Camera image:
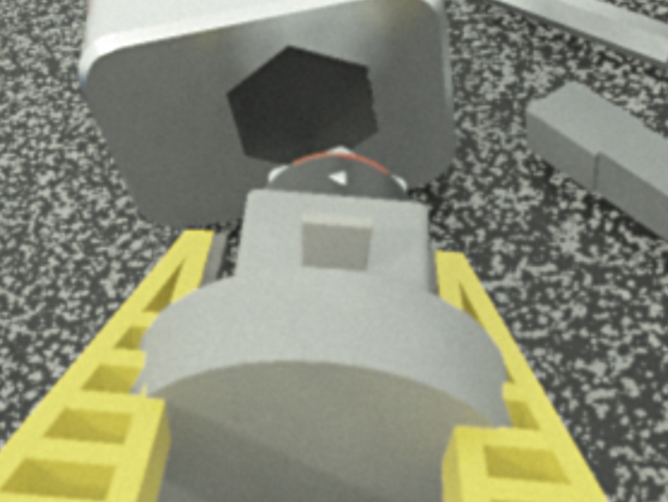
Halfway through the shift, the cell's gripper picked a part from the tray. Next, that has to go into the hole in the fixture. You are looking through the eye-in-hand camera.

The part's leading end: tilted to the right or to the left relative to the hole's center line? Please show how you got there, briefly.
Leading end at (336, 201)
50 mm back along its center line: (317, 441)
If it were straight, that would be at (364, 435)
The difference has a component of 48.1 px to the left
At about 6.76 px/mm, that's 48.1 / 6.76 = 7.1 mm
Its back end leans asin(7.1 / 50) = 8° that way, so its leading end points to the right
Final answer: right
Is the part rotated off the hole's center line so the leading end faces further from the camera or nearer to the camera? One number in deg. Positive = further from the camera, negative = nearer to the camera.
-1
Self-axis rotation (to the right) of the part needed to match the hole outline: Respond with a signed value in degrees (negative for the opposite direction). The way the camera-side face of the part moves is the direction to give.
-13
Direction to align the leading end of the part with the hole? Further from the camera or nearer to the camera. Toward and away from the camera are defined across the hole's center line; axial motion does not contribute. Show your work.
Leading end at (336, 201), hole at (304, 113)
Gap along the axis ≈ 24.6 mm
Pushed straight in, it lands at (325, 117)
Its miss has a component of 6.6 px further from the camera
Scale that way ≈ 4.03 px/mm
Offset = 6.6 / 4.03 = 1.6 mm
Final answer: nearer
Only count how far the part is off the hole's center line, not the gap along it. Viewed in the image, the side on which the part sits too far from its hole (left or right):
Right
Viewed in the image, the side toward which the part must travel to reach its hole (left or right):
Left
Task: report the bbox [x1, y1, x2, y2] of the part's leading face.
[273, 150, 401, 247]
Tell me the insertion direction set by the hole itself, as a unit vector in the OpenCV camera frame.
[-0.06, -0.76, 0.64]
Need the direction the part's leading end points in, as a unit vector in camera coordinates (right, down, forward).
[0.08, -0.78, 0.62]
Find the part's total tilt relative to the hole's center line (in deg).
8 degrees
